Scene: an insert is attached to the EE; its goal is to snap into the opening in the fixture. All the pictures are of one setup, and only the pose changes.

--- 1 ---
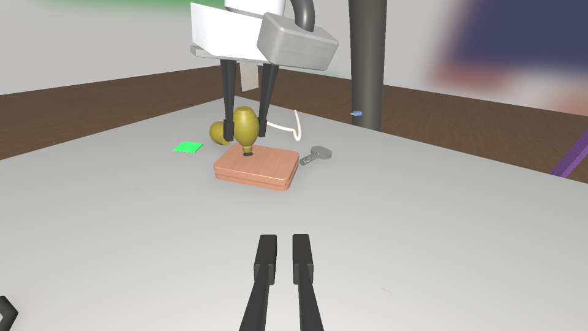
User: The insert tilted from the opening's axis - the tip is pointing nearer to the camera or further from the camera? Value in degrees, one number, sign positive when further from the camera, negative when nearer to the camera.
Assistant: 0
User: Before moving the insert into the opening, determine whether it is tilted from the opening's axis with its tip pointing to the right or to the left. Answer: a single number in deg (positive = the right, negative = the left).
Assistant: 0
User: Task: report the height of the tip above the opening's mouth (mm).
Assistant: 5.4

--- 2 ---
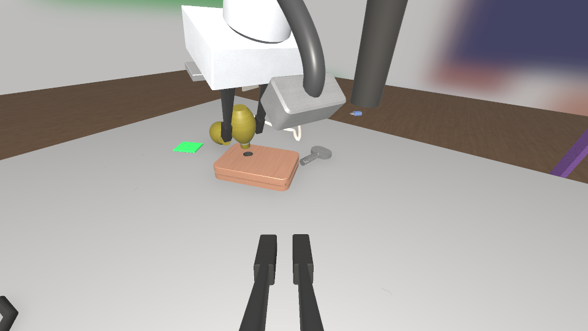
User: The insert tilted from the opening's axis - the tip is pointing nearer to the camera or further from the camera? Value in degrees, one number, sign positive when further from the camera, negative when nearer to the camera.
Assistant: 10
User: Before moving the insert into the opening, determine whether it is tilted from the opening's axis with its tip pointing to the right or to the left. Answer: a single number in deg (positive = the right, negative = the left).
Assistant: 3
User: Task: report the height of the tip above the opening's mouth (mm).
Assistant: 8.1

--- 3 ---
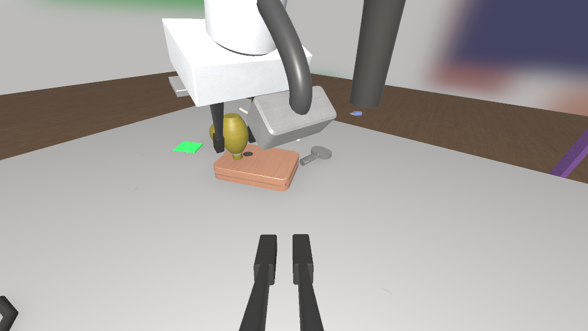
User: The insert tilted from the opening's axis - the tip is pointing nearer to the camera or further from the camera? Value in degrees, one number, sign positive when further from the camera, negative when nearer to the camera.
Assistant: 1
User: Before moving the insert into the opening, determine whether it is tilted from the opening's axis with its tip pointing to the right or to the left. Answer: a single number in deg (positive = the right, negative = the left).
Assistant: 2
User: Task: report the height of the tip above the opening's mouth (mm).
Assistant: 0.3

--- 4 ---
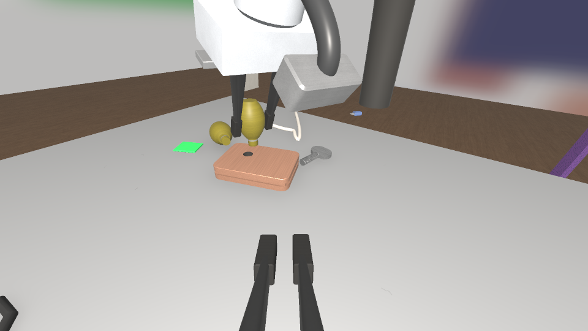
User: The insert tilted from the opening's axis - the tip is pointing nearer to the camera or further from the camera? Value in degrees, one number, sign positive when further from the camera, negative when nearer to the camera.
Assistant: -2
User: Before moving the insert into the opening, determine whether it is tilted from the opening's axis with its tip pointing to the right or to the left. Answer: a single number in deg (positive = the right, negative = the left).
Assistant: 1
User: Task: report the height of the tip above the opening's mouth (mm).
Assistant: 14.6

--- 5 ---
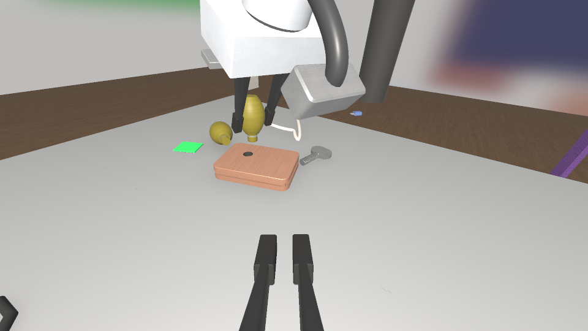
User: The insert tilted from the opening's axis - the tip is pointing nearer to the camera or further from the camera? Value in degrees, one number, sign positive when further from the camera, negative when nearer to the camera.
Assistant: -5
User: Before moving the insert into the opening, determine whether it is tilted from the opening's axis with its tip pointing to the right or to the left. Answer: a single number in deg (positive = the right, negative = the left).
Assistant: -1
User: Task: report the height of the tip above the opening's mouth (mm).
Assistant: 17.9

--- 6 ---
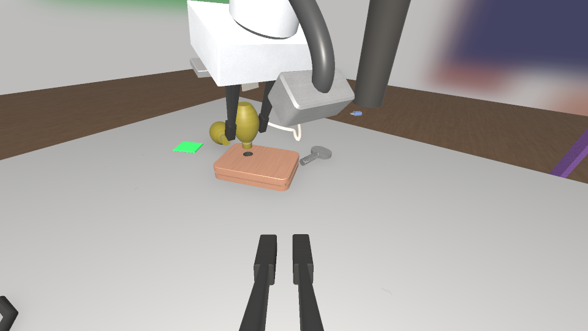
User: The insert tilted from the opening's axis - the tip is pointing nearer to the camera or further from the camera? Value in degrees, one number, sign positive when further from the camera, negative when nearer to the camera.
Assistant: 0
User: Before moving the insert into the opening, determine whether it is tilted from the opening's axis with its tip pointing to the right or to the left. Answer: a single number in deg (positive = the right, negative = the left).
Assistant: 0
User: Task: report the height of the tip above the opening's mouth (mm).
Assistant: 10.6
